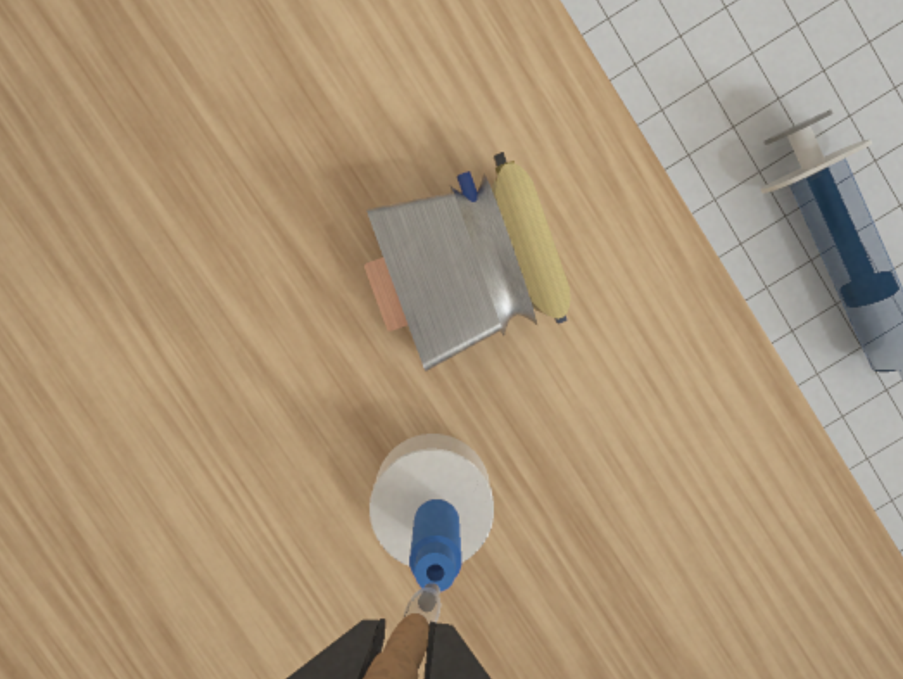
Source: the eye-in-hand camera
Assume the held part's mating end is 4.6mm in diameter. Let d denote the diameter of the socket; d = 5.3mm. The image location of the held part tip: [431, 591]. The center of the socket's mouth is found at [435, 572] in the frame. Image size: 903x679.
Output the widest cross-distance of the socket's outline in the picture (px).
18 px
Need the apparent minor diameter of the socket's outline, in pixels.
18 px
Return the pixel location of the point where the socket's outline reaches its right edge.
[444, 573]
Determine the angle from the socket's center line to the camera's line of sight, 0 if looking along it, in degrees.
25°
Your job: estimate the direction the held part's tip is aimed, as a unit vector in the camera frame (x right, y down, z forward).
[0.12, 0.10, 0.99]
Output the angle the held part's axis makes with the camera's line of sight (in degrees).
19°
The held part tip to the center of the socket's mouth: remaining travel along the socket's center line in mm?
8.6 mm
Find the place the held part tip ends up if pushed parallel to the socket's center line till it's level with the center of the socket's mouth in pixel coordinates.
[432, 576]
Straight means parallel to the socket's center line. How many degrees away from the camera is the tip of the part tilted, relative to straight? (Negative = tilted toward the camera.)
10°
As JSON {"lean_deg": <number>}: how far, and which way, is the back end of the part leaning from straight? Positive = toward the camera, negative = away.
{"lean_deg": 10}
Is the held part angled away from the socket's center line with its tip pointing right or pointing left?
Right
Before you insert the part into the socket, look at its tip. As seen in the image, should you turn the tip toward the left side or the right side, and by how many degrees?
The left side, 7 degrees
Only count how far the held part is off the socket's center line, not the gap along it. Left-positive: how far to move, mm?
-0.8 mm
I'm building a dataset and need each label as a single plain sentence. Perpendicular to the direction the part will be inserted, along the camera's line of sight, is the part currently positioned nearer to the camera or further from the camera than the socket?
It is positioned further from the camera.
